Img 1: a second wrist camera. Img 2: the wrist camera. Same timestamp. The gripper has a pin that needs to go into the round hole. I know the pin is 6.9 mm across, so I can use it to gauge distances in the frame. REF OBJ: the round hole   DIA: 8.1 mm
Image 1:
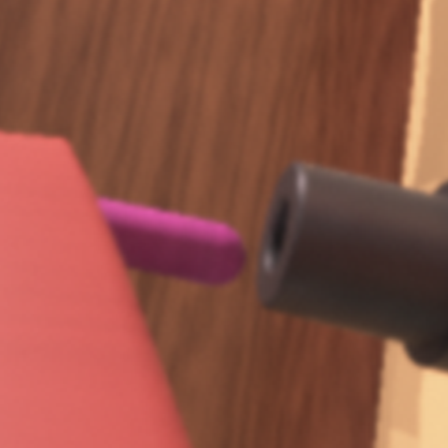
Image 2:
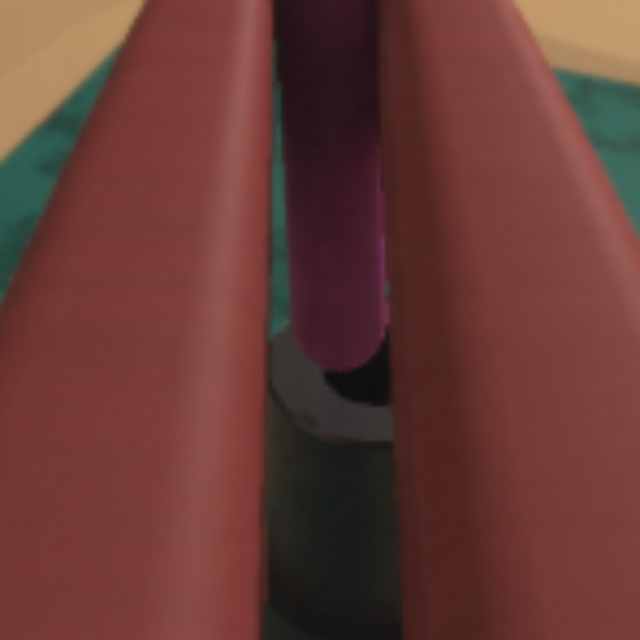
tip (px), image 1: (244,261)
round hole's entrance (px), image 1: (276,233)
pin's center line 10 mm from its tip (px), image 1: (154,242)
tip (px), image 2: (339,357)
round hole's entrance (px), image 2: (374,363)
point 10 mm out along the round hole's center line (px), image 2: (376,253)
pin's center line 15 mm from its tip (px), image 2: (333,185)
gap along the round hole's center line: 2.8 mm
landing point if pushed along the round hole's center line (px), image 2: (339,388)
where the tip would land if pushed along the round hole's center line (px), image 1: (270,267)

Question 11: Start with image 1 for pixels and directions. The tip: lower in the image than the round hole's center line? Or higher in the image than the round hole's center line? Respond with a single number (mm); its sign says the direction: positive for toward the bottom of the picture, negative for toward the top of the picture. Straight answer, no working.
+3.8

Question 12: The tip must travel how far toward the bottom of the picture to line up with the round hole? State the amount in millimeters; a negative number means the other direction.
-3.8
